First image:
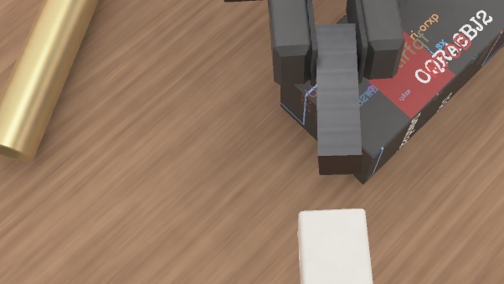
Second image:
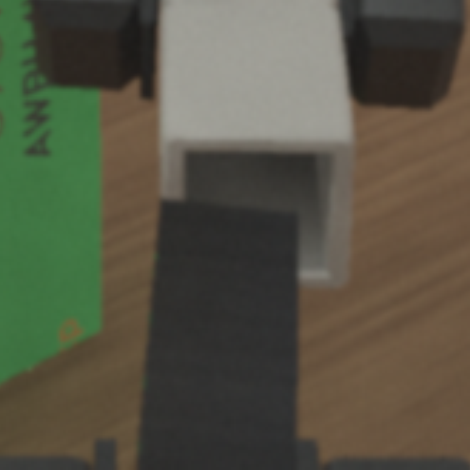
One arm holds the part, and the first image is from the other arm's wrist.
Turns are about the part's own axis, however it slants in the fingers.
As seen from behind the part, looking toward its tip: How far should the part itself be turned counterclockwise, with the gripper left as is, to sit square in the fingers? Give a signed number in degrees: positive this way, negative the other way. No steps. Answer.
4

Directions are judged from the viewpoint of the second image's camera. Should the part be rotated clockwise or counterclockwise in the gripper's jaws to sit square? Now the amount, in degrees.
4 deg counterclockwise

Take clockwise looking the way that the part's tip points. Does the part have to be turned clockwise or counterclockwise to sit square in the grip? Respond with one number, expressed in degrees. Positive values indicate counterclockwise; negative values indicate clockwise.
4
